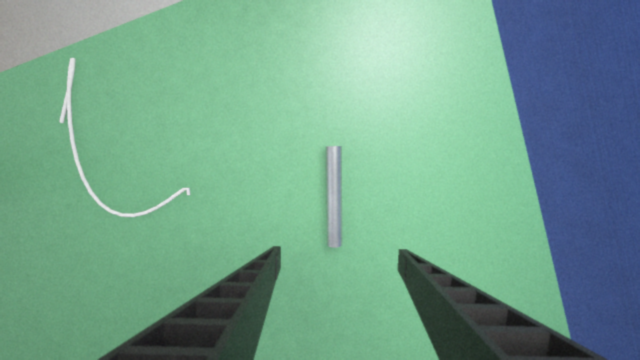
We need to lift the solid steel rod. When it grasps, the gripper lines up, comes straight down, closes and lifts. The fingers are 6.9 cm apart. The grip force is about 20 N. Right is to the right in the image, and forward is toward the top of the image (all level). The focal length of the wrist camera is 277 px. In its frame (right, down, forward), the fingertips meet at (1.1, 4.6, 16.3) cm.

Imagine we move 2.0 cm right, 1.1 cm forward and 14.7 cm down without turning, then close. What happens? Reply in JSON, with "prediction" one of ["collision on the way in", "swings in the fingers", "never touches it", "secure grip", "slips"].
{"prediction": "slips"}

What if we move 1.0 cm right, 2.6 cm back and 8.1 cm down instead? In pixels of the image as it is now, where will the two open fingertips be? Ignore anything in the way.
(306, 245) and (383, 247)

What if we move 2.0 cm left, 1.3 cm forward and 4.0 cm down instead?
(262, 216) and (356, 218)

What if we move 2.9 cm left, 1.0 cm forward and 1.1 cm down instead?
(236, 234) and (346, 236)
